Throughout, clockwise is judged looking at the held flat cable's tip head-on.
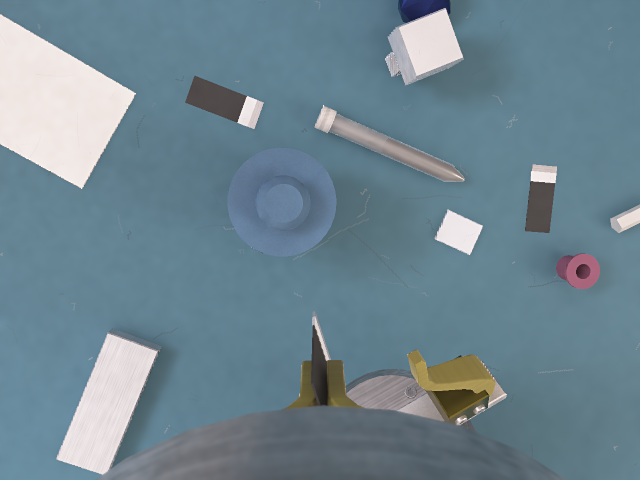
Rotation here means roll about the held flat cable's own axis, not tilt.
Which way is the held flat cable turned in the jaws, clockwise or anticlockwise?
clockwise
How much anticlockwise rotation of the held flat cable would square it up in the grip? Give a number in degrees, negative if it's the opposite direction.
16
